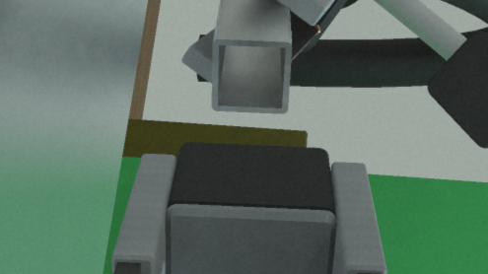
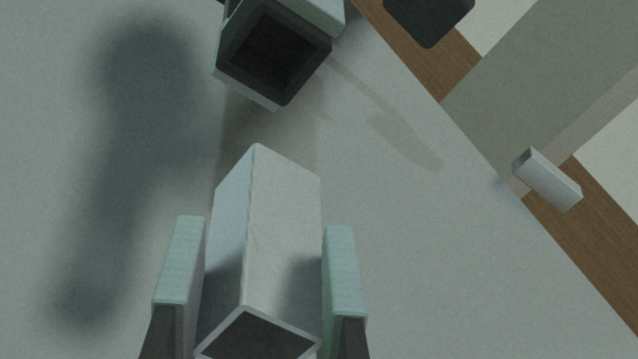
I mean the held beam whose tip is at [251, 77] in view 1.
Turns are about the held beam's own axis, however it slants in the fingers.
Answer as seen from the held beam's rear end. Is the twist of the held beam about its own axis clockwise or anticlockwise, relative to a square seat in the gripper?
Clockwise
